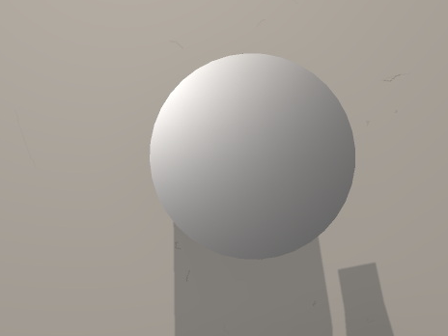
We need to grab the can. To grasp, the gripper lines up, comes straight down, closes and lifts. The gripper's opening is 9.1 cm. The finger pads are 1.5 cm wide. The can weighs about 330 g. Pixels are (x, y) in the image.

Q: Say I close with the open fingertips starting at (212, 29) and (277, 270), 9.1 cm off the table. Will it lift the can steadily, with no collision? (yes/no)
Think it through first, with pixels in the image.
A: Way in: clear.
The fingers overlap it by 3.1 cm from their tips.
Width at the pads: 6.5 cm
Once gripped, the pads press on it head-on.
Weight: about 330 g
Center of mass: (244, 161), 0.0 cm horizontally from the middle of where it's gripped
The pads can hold that.
Answer: yes
